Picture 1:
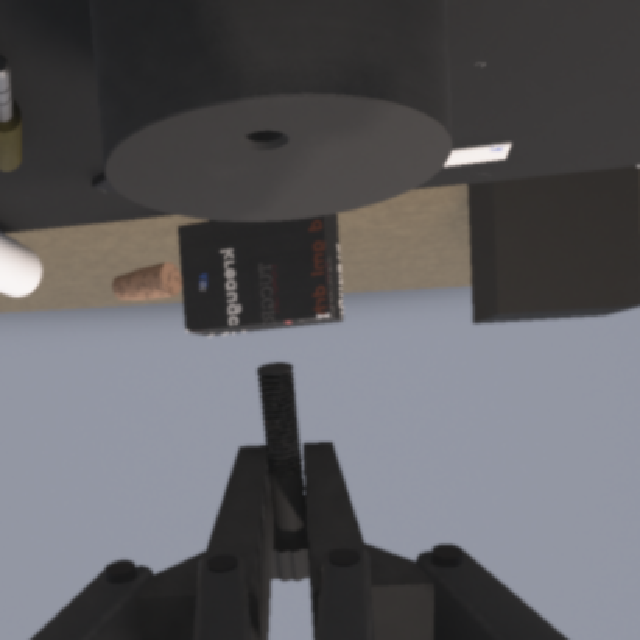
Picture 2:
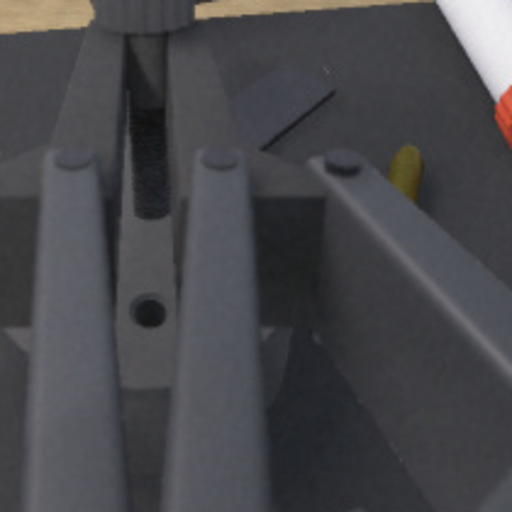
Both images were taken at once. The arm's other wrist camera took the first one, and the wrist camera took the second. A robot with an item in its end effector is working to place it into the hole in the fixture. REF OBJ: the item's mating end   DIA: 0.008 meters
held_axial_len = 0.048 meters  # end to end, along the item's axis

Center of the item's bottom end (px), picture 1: (274, 367)
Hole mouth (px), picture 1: (264, 140)
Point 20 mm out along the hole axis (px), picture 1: (270, 231)
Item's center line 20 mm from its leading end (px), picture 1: (283, 452)
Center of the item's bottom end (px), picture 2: (152, 212)
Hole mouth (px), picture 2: (150, 310)
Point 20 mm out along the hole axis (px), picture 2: (149, 259)
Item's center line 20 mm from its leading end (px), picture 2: (148, 120)
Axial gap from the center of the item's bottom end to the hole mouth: 51.7 mm
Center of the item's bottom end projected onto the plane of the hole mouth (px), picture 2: (153, 358)
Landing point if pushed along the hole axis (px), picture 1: (258, 115)

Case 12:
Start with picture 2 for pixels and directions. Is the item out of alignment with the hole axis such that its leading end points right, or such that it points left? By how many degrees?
1.4° right

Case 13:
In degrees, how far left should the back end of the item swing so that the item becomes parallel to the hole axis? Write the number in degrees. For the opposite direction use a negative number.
-1.4

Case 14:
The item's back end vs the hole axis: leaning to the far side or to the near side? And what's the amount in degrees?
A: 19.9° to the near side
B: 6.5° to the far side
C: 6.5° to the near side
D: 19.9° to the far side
D

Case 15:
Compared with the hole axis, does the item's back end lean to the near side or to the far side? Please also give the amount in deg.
19.9° to the far side

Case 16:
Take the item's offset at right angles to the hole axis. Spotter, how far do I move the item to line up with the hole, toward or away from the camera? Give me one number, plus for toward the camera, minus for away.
-13.6 mm

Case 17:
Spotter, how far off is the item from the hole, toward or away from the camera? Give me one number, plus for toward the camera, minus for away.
+13.6 mm

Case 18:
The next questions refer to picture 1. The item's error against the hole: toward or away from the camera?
Toward

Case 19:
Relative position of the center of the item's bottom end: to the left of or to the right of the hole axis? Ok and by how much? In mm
1.0 mm left
